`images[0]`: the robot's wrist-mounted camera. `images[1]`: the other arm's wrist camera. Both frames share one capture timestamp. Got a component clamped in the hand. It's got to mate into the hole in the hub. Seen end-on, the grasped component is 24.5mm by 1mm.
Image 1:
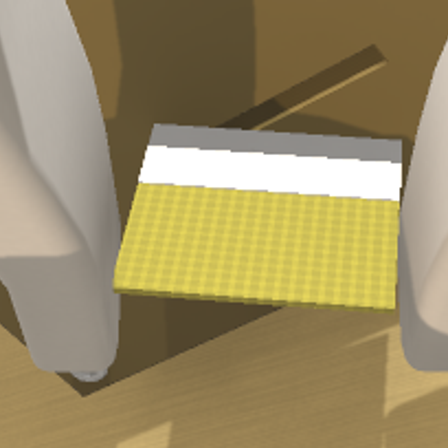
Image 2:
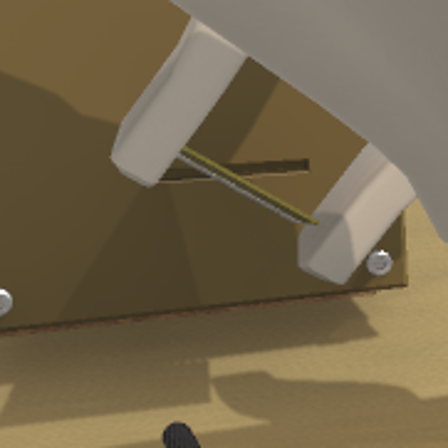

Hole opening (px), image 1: [267, 112]
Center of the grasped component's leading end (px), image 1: [277, 136]
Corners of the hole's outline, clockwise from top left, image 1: [157, 160], [373, 47], [384, 61], [169, 172]
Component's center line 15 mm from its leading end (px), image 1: [263, 226]
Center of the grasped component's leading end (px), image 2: [232, 185]
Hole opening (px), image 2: [232, 171]
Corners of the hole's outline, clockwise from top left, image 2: [153, 170], [307, 160], [308, 171], [154, 182]
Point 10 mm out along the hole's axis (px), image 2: [239, 178]
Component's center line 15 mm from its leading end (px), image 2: [242, 185]
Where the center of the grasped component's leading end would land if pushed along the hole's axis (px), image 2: [231, 184]
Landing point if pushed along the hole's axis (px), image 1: [277, 130]

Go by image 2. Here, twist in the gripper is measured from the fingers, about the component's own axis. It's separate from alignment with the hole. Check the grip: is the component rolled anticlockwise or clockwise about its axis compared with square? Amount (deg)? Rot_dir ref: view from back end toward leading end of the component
0.6 deg clockwise

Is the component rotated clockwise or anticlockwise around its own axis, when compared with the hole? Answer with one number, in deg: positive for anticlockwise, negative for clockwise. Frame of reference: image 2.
-35.1

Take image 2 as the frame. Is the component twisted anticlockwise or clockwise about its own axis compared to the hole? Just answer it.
Clockwise

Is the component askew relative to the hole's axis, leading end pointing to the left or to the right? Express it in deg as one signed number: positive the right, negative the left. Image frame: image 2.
-0.8

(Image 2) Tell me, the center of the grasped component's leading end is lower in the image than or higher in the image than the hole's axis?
Lower

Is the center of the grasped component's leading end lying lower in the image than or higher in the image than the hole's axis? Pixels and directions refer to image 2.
Lower

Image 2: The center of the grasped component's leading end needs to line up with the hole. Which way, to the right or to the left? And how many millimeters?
0.4 mm right

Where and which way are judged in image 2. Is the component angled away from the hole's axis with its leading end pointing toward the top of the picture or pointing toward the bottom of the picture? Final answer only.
Down

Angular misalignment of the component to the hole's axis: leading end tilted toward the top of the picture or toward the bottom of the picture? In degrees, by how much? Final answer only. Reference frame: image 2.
7.6 deg down

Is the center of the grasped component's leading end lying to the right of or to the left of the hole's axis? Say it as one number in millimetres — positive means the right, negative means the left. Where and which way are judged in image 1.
+1.1

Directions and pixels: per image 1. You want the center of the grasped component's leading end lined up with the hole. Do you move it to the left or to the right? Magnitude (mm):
1.1 mm left

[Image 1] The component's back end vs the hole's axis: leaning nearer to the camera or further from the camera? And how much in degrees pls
6.7 deg nearer

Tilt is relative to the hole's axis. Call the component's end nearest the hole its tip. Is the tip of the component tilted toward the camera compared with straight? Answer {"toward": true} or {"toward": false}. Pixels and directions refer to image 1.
{"toward": false}
